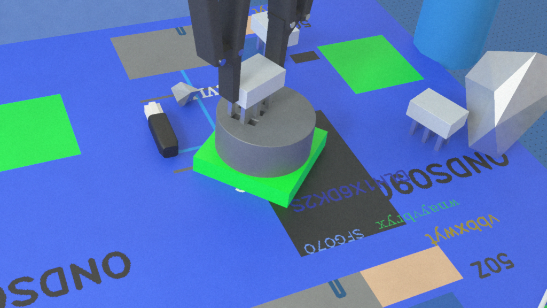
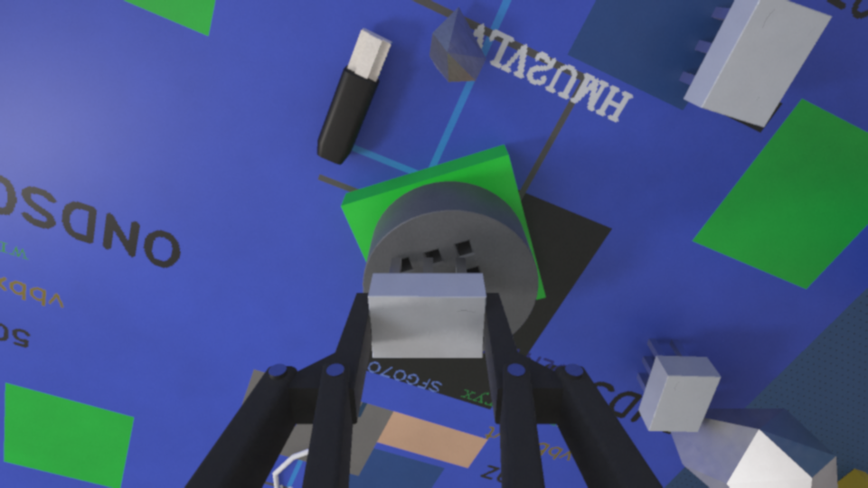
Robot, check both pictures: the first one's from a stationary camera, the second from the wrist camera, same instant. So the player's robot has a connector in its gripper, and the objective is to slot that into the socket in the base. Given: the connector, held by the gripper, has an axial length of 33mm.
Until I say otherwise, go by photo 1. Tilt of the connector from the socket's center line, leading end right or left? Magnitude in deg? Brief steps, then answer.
Leading end at (249, 110)
30 mm back along its center line: (252, 75)
If it were straight, that would be at (253, 75)
The difference has a component of 0.3 px left
At about 1.53 px/mm, that's 0.3 / 1.53 = 0.2 mm
Its back end leans asin(0.2 / 30) = 0° that way
Answer: 0 deg
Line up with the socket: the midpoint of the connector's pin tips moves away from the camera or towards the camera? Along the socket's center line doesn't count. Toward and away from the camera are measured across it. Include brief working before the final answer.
Photo 1: leading end at (249, 110), socket at (252, 109)
Photo 2: leading end at (428, 275), socket at (438, 270)
Let g be the gap along the axis, d the offset away from photo 1's camera, and s the offset to the right in photo 1
s ≈ -1.6 mm
In photo 1 it looks -1.2 mm out along the axis: 0.77 g + 0.63 d = -1.2
In photo 2 it looks 1.7 mm out along the axis: 0.53 g - 0.54 d + 0.66 s = 1.7
Solving: g = 1.5 mm, d = -3.7 mm
Answer: away
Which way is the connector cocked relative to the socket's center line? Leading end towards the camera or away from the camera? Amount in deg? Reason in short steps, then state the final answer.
Leading end at (249, 110)
30 mm back along its center line: (252, 75)
If it were straight, that would be at (253, 75)
The difference has a component of 0.0 px away from the camera
At about 0.92 px/mm, that's 0.0 / 0.92 = 0.0 mm
Its back end leans asin(0.0 / 30) = 0° that way
Answer: 0 deg
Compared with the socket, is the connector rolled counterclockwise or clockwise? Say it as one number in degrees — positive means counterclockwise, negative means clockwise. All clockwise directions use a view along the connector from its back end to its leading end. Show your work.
Across its leading end, its midline runs from (241, 105) to (258, 116)
Matched to the socket, that would run from (239, 106) to (260, 114)
So it's rolled about 18° clockwise
Answer: -18
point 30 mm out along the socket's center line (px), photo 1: (255, 73)
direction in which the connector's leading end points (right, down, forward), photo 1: [-0.09, 0.73, 0.68]
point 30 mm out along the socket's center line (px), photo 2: (439, 318)
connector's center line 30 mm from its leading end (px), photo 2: (427, 323)
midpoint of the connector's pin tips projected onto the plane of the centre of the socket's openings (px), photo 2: (428, 273)
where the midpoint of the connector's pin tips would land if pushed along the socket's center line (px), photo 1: (249, 112)
